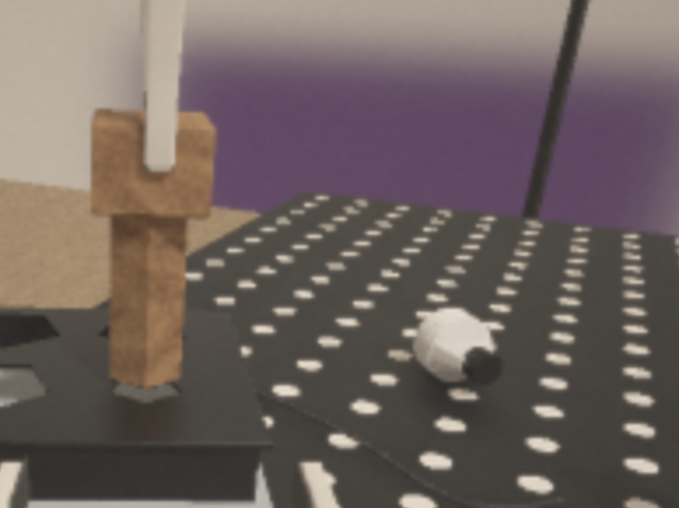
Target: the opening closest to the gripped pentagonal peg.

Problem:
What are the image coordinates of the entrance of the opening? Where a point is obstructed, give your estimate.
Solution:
[145, 386]
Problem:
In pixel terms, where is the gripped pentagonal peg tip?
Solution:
[144, 376]
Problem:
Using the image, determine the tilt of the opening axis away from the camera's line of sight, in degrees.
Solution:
67
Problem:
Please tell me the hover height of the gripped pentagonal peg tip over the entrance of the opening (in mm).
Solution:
2.3
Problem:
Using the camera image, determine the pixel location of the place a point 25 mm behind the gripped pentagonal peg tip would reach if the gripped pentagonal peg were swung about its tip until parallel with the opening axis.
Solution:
[146, 306]
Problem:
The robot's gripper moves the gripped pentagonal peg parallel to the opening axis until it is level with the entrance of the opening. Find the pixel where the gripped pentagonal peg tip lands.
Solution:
[144, 382]
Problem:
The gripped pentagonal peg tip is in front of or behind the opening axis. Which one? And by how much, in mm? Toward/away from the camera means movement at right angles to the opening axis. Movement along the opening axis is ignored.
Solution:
Can't tell exactly from this view: probably between 7.0 mm in front and 6.0 mm behind. I'd look again from closer, or from another side.
